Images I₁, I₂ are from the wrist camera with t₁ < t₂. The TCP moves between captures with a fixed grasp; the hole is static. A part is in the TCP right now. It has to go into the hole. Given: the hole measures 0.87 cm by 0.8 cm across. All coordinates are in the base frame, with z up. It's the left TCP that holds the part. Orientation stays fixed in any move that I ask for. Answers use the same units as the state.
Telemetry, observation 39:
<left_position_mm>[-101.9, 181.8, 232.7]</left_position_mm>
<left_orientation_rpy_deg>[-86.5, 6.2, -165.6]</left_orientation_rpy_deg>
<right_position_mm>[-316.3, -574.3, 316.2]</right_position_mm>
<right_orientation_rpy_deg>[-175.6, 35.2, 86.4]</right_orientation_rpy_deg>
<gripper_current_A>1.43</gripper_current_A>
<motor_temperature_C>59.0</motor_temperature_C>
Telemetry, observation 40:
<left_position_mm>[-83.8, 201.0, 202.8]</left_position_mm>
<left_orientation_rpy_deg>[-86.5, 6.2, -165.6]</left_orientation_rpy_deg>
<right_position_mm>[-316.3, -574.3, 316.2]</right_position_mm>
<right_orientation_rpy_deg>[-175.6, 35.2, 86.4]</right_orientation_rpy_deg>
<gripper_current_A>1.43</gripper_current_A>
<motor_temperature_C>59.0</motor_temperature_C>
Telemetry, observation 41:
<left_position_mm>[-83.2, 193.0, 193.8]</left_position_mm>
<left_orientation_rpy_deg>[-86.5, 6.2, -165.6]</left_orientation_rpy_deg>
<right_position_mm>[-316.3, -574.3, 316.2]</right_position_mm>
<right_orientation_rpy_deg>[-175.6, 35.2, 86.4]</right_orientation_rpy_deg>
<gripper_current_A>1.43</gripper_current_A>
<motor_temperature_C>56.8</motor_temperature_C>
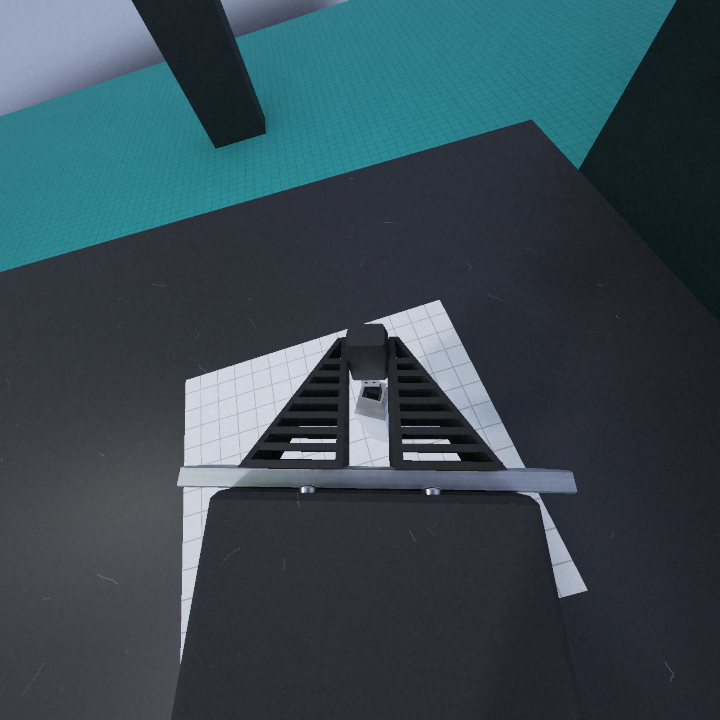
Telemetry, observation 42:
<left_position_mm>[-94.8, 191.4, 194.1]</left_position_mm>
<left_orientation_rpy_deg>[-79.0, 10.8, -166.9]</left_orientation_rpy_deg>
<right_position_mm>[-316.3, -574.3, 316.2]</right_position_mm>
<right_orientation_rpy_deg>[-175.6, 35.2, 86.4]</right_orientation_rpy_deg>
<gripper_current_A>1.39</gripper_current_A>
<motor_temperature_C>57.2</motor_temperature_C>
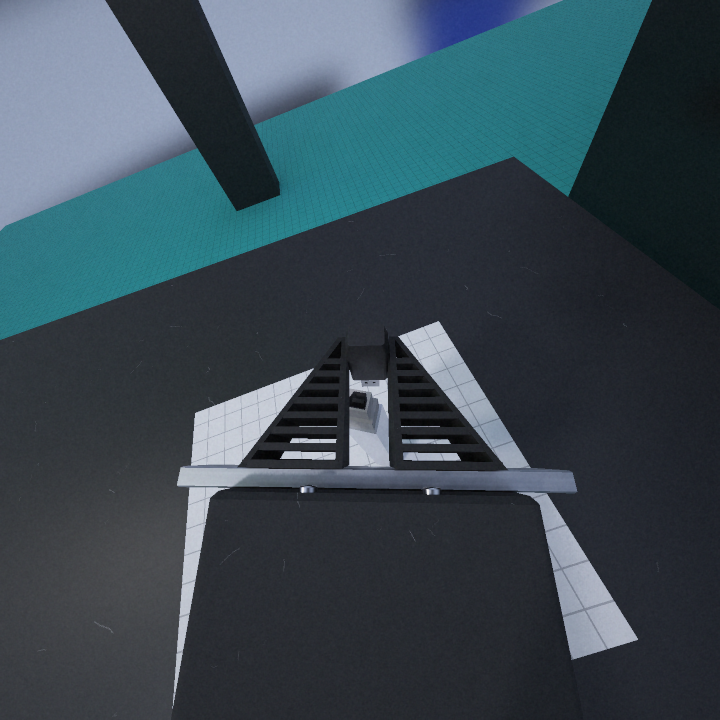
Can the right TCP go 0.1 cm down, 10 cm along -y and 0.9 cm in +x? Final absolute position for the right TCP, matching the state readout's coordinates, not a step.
[-307.3, -674.3, 315.2]
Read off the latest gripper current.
1.39 A
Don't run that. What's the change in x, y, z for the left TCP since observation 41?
[-11.6, -1.6, 0.3]
